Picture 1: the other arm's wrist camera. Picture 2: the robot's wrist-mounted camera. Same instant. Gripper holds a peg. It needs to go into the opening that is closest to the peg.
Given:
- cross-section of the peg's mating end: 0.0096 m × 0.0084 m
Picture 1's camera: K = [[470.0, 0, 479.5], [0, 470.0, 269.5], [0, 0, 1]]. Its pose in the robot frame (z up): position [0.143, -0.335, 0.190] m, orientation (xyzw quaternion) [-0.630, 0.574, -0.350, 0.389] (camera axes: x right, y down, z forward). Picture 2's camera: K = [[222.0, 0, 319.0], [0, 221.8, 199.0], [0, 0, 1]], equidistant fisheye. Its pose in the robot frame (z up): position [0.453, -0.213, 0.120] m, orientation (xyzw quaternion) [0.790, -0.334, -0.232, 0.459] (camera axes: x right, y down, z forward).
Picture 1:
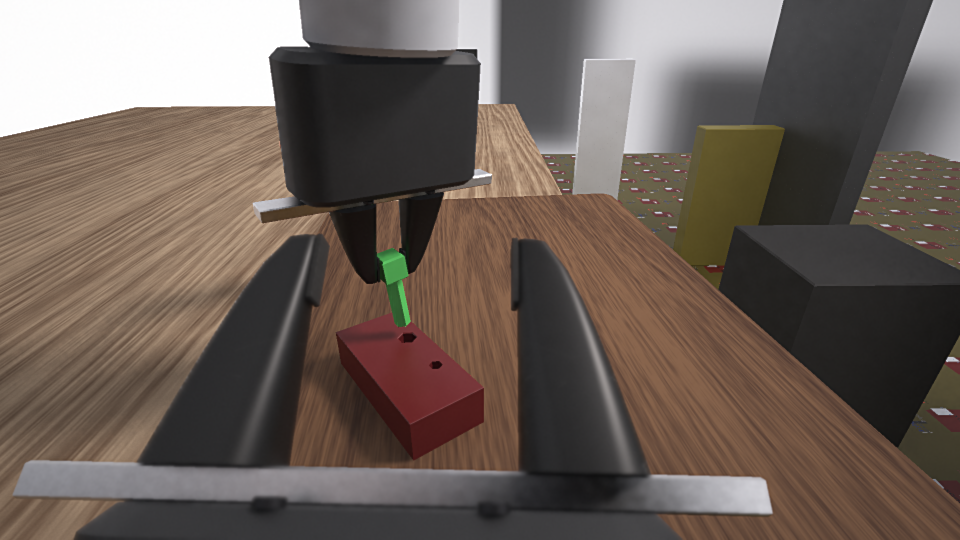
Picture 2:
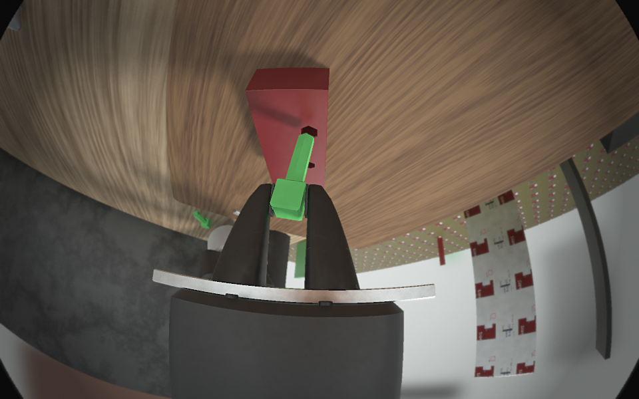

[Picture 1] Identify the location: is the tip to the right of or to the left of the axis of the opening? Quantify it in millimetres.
left, 2 mm

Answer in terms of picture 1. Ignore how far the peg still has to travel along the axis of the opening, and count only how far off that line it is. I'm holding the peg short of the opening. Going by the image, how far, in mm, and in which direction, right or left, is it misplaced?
2 mm, left

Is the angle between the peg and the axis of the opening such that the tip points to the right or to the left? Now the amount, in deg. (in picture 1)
right, 5.5 degrees

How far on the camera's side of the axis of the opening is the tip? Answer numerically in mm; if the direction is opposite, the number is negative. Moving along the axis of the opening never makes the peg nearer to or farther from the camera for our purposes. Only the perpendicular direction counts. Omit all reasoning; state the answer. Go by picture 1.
-3

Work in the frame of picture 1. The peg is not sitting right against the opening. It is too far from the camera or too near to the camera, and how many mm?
Too far from the camera, by 3 mm.

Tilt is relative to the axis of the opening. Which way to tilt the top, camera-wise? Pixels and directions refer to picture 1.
Away from the camera.
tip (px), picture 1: x=402, y=322
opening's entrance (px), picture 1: x=407, y=337
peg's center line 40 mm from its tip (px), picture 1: x=390, y=266
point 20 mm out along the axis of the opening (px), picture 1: x=404, y=309
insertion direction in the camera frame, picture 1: [0.01, 0.89, 0.45]
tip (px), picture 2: x=306, y=138
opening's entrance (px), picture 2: x=308, y=132
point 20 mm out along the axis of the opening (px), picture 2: x=305, y=158
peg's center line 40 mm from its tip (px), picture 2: x=289, y=200
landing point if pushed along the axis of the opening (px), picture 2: x=307, y=128
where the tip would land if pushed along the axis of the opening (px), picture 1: x=403, y=334
